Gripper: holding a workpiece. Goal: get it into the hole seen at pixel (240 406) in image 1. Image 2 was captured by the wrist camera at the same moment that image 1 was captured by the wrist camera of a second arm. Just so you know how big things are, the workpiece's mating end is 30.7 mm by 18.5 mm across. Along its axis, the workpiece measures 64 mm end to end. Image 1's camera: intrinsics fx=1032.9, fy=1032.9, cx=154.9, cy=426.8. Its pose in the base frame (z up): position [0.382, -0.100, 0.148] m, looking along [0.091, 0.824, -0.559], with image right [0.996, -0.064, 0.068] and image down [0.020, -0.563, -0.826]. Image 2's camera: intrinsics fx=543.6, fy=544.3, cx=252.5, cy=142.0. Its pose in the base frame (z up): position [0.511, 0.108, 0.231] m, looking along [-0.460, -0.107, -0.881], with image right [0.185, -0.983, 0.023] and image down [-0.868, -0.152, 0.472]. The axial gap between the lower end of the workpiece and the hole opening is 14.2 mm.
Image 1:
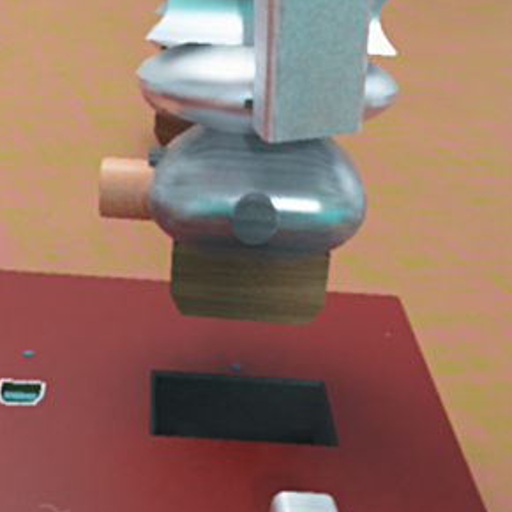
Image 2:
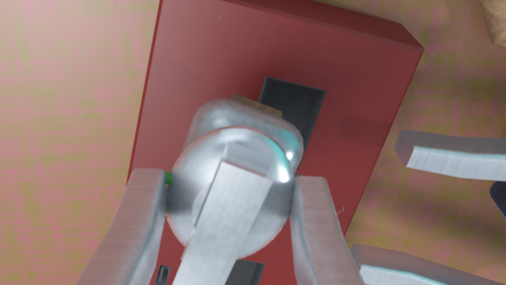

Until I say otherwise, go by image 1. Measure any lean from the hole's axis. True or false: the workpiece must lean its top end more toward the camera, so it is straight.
True
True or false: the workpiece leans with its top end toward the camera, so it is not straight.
False
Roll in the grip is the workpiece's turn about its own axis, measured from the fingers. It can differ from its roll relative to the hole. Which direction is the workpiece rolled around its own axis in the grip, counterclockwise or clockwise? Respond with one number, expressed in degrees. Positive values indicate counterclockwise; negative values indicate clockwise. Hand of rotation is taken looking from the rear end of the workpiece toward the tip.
-16.9
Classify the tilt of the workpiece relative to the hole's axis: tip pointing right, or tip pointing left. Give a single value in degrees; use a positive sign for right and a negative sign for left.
2.1
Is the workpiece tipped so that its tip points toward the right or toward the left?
Its tip points toward the right.
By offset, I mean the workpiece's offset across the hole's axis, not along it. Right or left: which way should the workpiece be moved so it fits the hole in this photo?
right
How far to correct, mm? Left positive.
-2 mm
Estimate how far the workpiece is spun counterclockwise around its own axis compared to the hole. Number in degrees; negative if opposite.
-5.7
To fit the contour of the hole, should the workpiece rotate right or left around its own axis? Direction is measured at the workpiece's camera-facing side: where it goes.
Right
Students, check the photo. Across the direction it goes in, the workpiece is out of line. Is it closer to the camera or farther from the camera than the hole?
Farther
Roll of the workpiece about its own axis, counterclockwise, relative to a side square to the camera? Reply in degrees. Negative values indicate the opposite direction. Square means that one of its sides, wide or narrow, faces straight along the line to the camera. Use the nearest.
0.5
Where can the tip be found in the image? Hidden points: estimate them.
(245,306)
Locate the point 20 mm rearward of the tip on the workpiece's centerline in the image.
(254,212)
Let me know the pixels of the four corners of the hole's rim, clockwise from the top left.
(155,371), (319,382), (334,443), (154,432)
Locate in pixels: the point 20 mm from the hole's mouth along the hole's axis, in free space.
(252,319)
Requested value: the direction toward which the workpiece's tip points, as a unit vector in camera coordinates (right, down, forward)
[-0.05, 0.89, 0.46]
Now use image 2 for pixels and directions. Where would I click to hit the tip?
(244,131)
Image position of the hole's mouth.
(283,125)
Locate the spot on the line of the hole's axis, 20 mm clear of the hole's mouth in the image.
(286,149)
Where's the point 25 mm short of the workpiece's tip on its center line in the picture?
(236,165)
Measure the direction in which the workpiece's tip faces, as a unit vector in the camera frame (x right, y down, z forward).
[0.09, -0.46, 0.88]
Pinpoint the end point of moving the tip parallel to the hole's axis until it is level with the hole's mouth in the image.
(244,115)
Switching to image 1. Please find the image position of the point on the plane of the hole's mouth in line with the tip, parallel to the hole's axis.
(237,365)
